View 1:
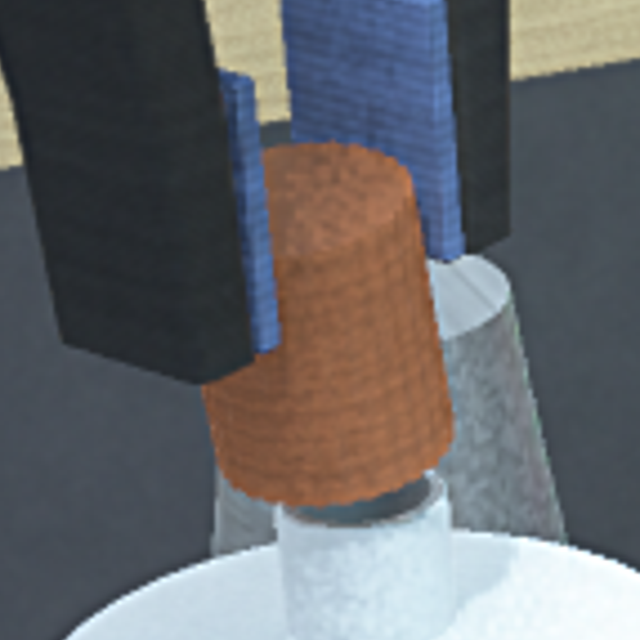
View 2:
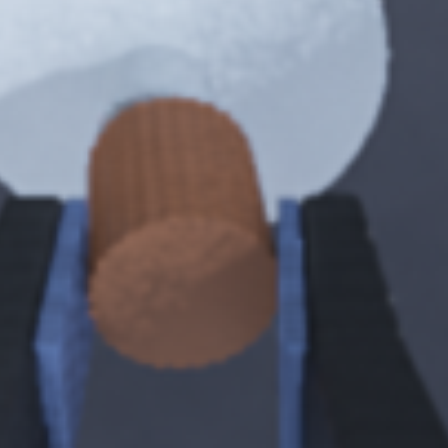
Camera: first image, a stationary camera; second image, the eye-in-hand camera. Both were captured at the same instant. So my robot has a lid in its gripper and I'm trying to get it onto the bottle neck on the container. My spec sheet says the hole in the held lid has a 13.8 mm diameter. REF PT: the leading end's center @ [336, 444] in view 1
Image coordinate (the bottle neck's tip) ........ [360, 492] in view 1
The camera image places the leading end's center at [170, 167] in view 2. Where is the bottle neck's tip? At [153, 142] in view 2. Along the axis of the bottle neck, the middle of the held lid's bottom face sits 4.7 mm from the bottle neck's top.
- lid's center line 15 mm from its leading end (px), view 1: [301, 262]
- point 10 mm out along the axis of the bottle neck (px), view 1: [349, 367]
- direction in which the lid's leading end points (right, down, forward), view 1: [0.08, 0.78, 0.62]
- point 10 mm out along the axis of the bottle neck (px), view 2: [146, 198]
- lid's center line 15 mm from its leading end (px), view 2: [181, 259]
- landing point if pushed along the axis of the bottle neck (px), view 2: [173, 142]
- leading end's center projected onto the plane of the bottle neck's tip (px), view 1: [342, 502]

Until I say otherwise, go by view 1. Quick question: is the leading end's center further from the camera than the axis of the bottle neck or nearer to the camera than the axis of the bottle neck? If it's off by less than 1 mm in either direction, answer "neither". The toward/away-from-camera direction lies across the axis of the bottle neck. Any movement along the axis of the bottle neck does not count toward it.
nearer

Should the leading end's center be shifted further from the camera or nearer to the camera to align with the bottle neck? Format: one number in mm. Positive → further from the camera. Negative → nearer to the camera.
1.6

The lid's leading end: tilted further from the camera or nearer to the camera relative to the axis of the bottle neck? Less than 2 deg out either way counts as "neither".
further

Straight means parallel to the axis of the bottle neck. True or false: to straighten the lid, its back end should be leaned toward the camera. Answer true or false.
false

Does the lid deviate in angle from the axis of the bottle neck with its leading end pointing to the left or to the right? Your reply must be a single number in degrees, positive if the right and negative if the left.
5

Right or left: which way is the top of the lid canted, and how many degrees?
Left, 5 degrees

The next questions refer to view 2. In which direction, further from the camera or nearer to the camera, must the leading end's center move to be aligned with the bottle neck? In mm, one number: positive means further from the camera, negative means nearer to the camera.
0.4
